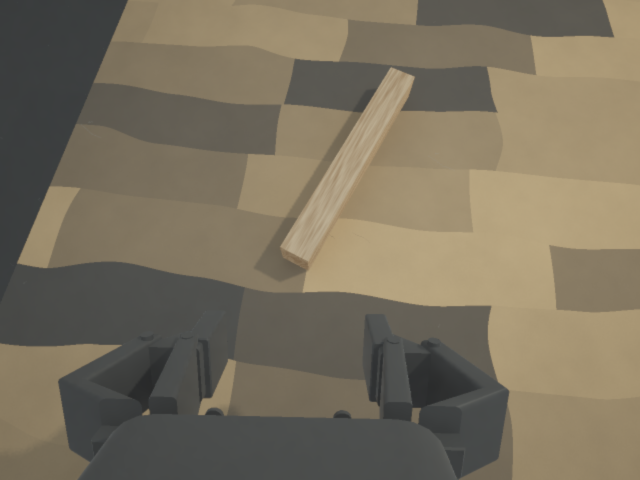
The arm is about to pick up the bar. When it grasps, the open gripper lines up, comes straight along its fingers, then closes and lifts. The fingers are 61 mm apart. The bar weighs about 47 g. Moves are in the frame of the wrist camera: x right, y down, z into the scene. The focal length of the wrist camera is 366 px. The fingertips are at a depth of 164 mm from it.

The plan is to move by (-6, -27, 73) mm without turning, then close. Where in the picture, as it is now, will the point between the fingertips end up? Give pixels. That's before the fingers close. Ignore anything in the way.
(293, 267)

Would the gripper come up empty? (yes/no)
yes

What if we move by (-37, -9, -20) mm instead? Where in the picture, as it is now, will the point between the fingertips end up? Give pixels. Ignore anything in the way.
(197, 328)

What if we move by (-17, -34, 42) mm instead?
(270, 258)

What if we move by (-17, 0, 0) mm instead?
(257, 338)

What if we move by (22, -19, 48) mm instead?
(339, 283)

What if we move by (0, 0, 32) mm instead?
(299, 322)

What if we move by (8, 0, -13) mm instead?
(312, 346)

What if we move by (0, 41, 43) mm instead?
(300, 391)

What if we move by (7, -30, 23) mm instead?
(311, 268)
